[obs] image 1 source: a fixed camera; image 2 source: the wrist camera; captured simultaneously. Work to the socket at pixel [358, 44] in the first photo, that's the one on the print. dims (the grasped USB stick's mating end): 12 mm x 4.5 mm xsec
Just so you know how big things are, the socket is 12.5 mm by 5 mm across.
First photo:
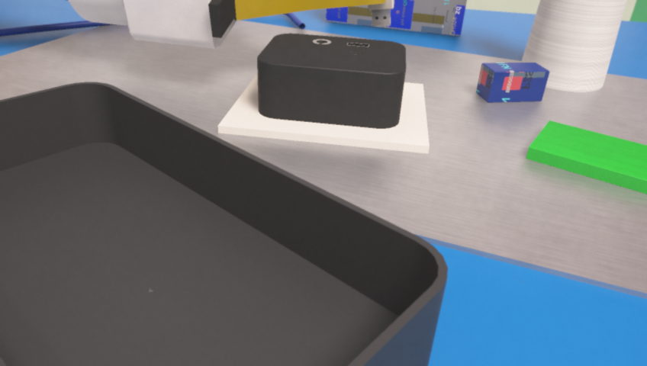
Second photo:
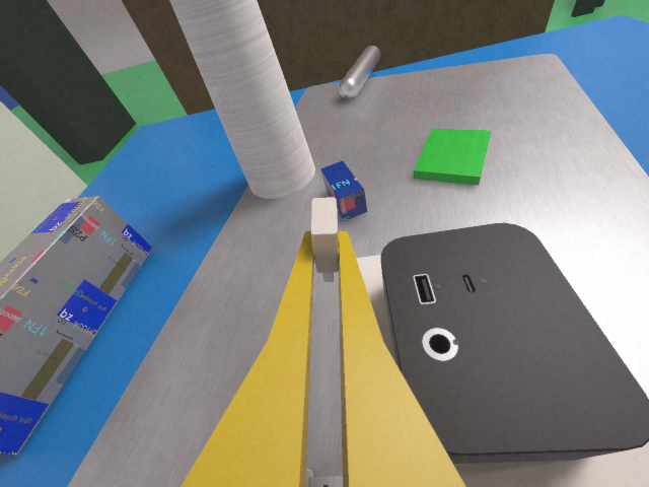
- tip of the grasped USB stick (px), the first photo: [381, 24]
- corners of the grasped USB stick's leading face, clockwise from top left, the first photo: [372, 23], [390, 23], [390, 26], [372, 26]
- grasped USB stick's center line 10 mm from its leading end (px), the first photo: [381, 10]
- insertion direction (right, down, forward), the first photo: [-0.04, 0.86, 0.51]
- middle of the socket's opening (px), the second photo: [424, 288]
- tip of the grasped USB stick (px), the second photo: [328, 270]
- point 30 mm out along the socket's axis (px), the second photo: [428, 239]
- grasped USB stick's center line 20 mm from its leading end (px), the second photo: [326, 244]
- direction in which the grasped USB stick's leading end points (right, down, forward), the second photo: [0.05, 0.57, 0.82]
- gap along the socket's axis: 3.9 mm
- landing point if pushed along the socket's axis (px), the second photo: [330, 275]
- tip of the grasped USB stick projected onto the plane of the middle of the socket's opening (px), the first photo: [380, 30]
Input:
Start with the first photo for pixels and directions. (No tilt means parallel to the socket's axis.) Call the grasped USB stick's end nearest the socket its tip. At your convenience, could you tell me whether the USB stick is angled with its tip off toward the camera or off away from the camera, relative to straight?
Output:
Away
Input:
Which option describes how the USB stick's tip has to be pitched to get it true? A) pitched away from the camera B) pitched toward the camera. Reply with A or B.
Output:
B
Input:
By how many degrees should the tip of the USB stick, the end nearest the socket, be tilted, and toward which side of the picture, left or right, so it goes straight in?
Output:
7° to the left
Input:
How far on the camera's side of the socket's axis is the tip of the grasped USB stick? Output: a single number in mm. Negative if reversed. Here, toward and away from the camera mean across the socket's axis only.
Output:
-37.5
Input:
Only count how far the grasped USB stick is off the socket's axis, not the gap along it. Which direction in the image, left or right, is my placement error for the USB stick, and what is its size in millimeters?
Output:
Right, 13.6 mm
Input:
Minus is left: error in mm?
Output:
13.6 mm
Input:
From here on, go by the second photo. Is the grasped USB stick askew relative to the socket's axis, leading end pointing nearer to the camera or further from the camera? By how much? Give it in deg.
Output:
7 deg further
